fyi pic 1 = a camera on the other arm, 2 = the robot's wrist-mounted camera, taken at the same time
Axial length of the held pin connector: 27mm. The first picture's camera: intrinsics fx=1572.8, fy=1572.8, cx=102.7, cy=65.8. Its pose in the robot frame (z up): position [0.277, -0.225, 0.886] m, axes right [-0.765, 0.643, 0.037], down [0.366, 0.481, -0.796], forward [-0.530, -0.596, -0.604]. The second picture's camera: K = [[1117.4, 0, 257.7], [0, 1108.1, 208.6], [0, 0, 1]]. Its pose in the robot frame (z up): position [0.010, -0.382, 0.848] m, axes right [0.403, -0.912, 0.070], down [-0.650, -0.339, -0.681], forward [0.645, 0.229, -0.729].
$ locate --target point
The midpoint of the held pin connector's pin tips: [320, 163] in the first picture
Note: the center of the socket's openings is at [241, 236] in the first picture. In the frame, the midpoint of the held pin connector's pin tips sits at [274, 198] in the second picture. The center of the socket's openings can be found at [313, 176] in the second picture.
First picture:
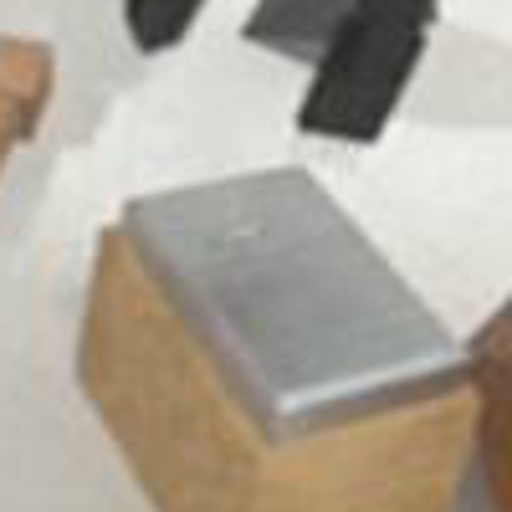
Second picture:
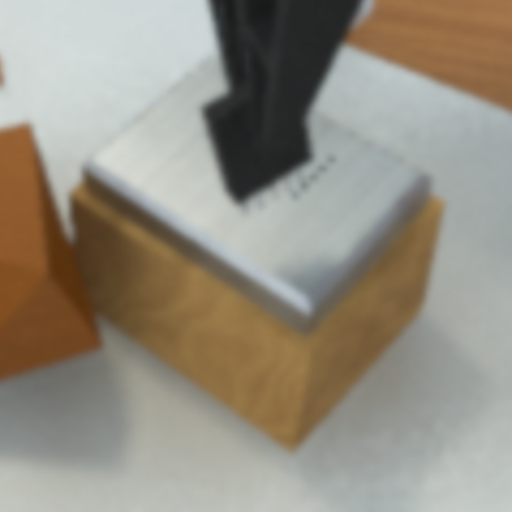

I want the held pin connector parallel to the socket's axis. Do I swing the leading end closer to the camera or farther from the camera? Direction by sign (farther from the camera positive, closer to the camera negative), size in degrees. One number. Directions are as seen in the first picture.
+3

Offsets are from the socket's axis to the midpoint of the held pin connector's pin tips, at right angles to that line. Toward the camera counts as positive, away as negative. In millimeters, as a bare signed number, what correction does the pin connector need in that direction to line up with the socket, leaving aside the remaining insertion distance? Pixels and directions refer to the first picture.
10.9

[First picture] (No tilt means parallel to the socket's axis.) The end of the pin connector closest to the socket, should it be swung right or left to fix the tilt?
It should be swung right.

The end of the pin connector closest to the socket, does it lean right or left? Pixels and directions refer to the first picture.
It leans left.

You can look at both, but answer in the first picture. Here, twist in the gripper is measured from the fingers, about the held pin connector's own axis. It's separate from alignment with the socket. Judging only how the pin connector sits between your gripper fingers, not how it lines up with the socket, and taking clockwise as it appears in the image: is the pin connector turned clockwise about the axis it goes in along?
No

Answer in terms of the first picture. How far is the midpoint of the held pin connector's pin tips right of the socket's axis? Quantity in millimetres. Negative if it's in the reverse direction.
+9.1

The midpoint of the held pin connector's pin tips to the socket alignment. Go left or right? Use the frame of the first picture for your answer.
Left

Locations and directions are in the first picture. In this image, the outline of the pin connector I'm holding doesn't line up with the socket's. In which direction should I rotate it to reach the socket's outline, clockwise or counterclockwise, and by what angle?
Counterclockwise, 19°.

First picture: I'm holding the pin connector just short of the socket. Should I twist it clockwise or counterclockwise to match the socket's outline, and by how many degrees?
Counterclockwise, 19 degrees.
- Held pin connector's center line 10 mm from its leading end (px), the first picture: [343, 114]
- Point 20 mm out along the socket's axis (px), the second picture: [318, 94]
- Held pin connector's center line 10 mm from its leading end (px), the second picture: [266, 161]
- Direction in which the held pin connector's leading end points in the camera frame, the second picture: [0.14, 0.54, 0.83]
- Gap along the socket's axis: 9.9 mm
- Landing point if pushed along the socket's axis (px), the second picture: [274, 236]
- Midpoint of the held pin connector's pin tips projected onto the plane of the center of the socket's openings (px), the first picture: [307, 210]

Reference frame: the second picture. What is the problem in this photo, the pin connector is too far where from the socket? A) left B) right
A

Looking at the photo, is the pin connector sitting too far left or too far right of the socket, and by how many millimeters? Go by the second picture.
Too far left, 6.1 mm
